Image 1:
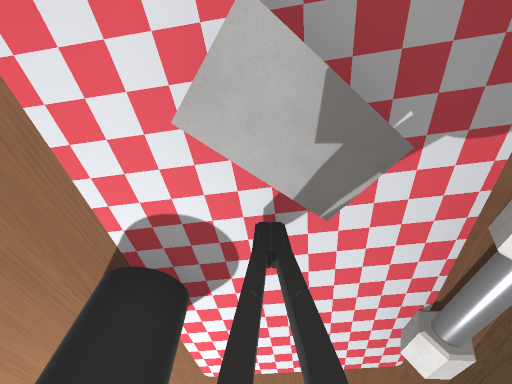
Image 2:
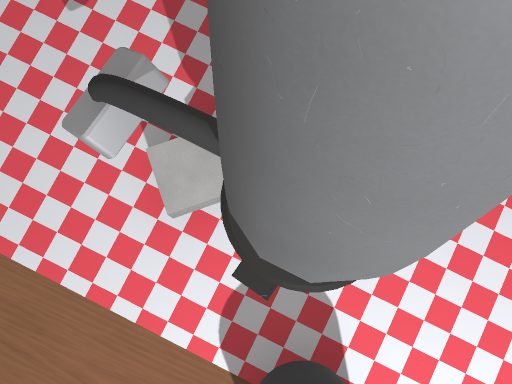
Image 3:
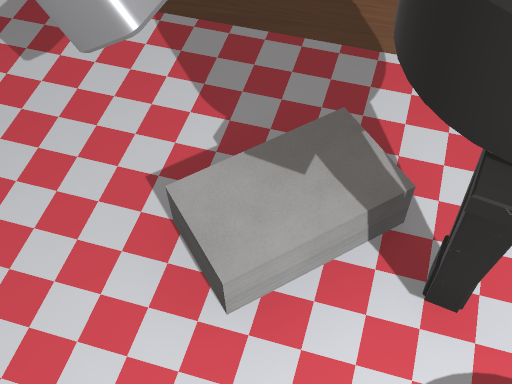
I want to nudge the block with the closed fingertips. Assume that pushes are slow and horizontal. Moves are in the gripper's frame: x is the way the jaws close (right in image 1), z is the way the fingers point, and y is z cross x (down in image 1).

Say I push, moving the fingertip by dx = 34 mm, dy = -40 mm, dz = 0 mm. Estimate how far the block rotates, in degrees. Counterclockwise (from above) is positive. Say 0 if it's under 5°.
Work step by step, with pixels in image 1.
The push goes from (269, 230) to (332, 178).
In image 1, it goes mostly right.
The center of mass is at (292, 125). Projected to the push's height, it's at (290, 121).
The push's line passes below the center of mass.
Pushing right, below the center of mass, turns it counterclockwise.
Answer: 22
